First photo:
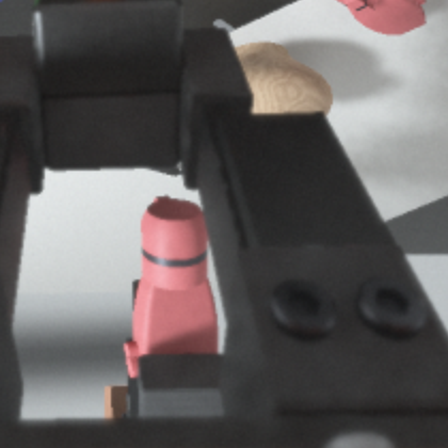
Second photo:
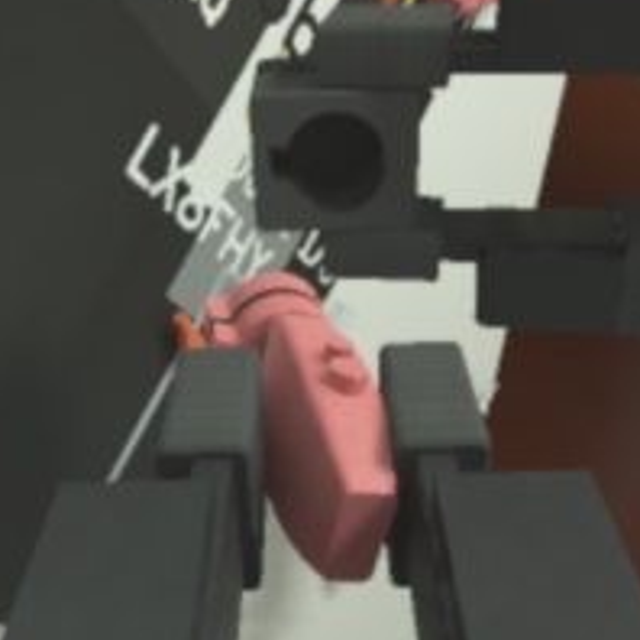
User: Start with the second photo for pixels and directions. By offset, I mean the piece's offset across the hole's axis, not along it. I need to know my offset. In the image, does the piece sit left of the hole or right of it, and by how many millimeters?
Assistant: Left of it, 11.1 mm
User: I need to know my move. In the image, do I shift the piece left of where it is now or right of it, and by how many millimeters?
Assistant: Right of it, 11.1 mm
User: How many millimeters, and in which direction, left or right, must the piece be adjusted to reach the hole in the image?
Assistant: 11.1 mm, right
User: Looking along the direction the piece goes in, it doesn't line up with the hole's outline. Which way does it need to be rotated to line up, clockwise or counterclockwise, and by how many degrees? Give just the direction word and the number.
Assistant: counterclockwise 15
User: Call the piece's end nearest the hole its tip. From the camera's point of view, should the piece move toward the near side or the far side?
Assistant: Toward the near side.
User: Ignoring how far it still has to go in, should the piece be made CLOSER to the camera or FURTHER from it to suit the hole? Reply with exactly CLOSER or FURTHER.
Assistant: CLOSER
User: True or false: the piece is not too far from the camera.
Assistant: False
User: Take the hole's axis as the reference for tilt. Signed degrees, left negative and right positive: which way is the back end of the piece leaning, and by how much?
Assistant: +12°
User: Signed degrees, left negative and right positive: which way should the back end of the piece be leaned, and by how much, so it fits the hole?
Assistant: -12°
